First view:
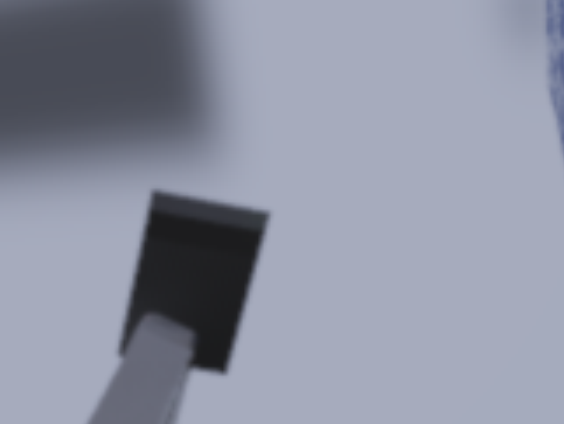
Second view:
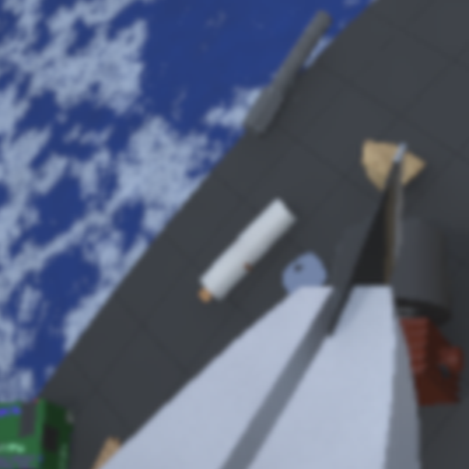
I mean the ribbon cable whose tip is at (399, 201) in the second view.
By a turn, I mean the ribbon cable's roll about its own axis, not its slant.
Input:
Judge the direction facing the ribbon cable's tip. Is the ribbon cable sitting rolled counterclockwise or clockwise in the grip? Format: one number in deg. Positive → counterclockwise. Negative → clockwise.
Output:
16.9
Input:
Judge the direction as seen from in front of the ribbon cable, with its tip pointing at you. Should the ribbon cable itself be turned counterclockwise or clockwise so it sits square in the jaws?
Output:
Clockwise
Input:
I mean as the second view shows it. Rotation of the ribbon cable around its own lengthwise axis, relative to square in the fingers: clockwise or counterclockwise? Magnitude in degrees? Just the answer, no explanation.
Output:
16.9° clockwise
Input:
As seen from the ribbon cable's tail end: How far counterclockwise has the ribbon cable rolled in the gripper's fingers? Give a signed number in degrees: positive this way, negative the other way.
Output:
-16.9
